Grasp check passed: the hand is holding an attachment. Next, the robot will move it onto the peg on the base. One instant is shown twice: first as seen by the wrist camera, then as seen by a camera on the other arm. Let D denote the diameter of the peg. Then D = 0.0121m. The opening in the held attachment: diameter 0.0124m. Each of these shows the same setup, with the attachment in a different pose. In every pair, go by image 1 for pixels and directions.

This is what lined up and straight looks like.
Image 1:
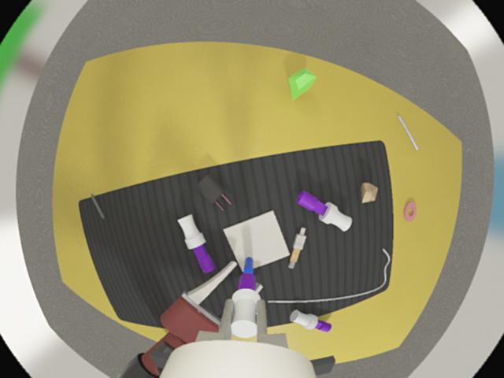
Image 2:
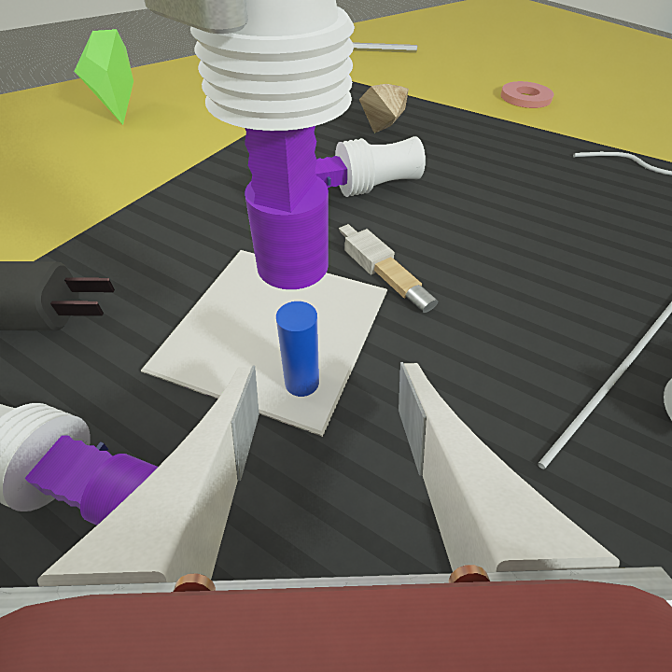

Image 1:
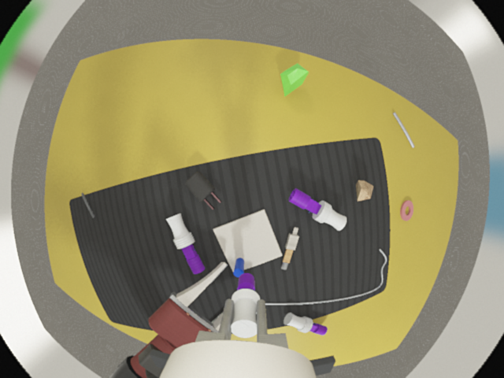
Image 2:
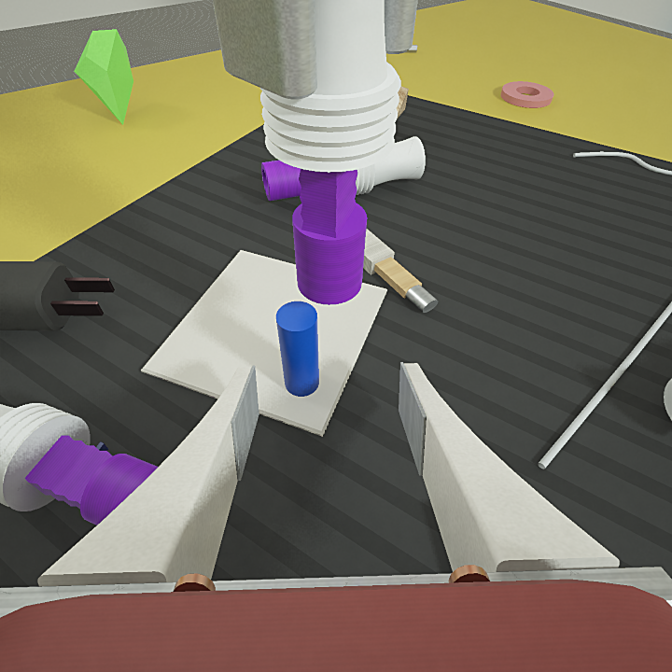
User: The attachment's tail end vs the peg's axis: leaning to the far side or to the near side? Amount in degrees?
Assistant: 0 degrees
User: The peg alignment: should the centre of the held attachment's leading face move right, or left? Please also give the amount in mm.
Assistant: 10 mm left
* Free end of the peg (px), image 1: x=238, y=273
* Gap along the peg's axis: 9 mm

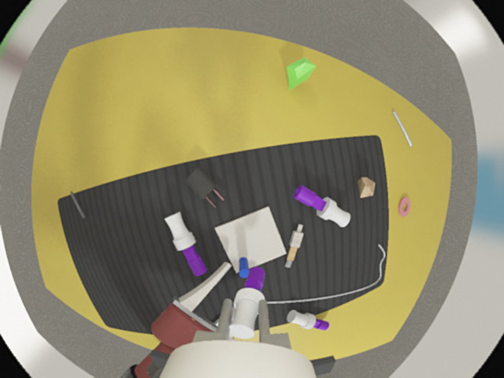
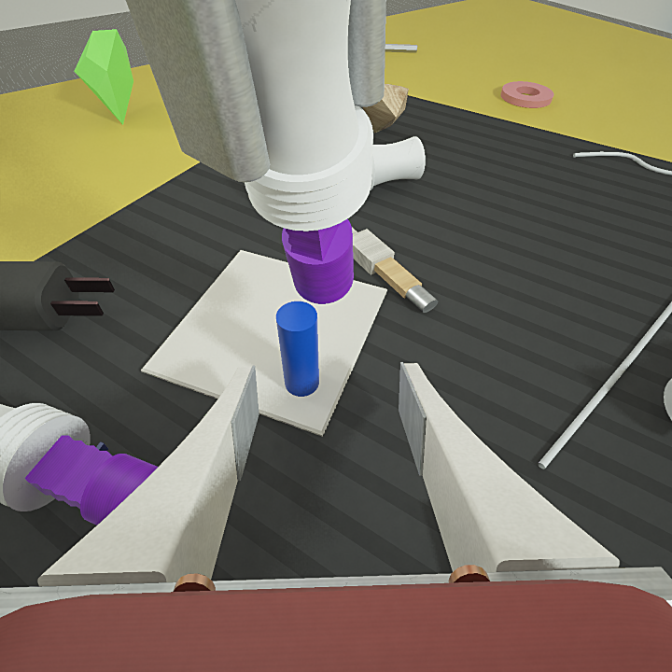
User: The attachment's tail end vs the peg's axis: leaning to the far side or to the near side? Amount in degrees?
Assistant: 7 degrees to the far side
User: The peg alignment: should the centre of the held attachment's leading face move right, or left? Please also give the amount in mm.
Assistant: 14 mm left
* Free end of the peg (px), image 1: x=244, y=273
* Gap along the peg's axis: 4 mm

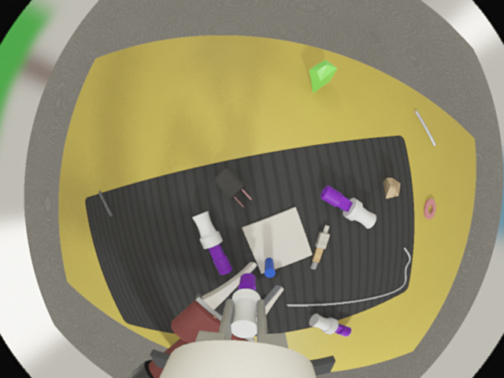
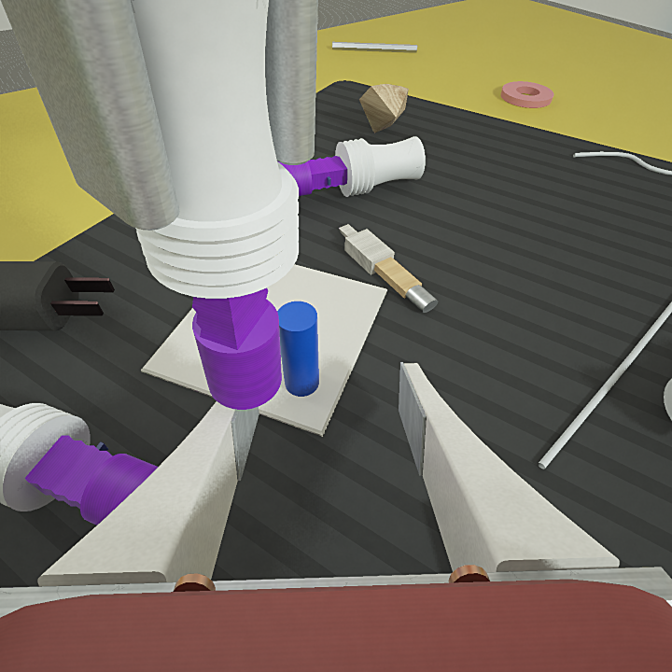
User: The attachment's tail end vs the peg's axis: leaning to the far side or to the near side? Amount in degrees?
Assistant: 1 degree to the far side
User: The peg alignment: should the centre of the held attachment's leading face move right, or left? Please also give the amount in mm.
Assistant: 25 mm right
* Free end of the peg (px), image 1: x=269, y=273
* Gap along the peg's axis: 2 mm

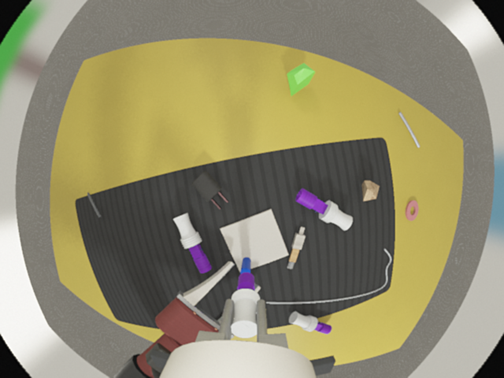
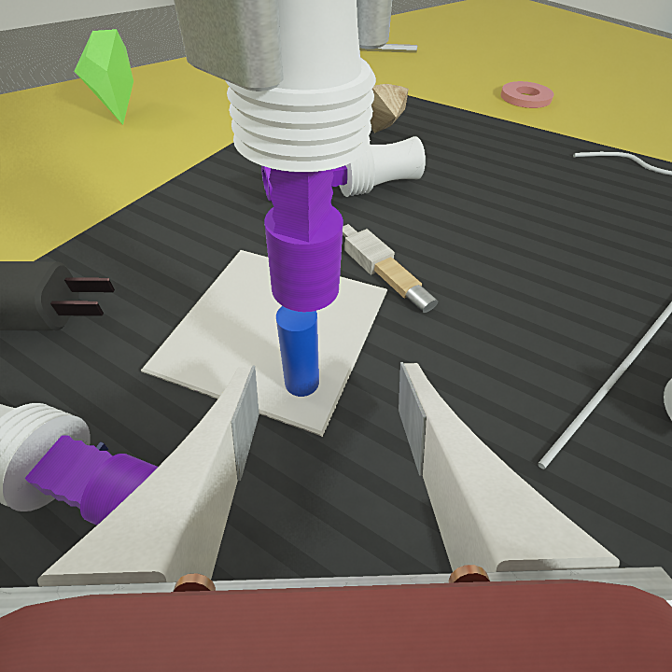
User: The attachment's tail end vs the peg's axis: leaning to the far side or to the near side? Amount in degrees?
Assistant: 0 degrees
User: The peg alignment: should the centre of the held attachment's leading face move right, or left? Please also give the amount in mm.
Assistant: 2 mm left
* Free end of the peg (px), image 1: x=245, y=272
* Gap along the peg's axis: 11 mm

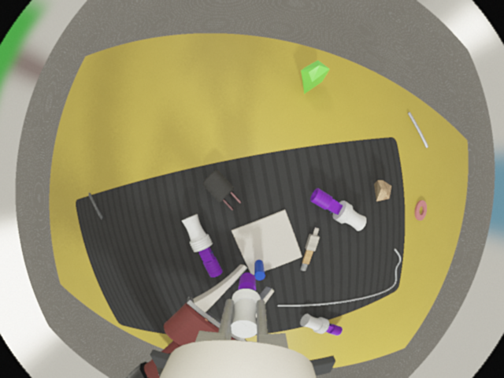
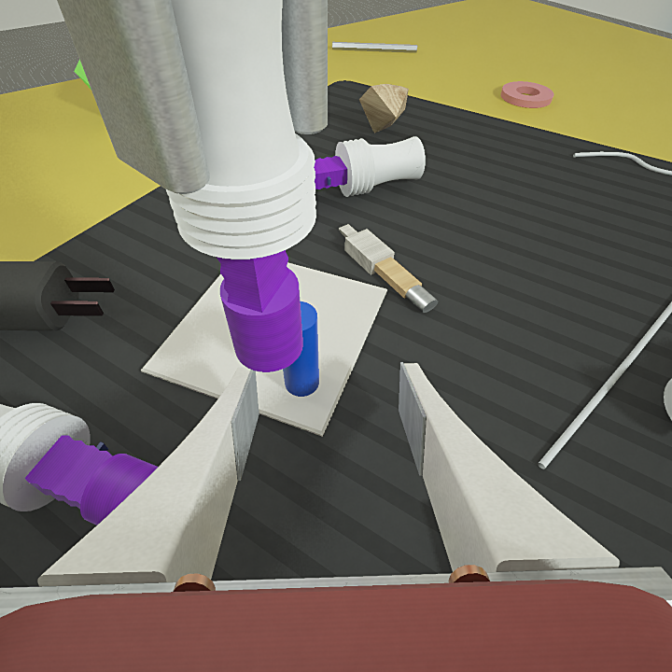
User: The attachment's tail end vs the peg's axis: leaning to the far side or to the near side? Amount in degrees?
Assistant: 0 degrees
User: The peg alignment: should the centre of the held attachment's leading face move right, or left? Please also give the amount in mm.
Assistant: 14 mm right
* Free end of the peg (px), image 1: x=259, y=275
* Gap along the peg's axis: 2 mm
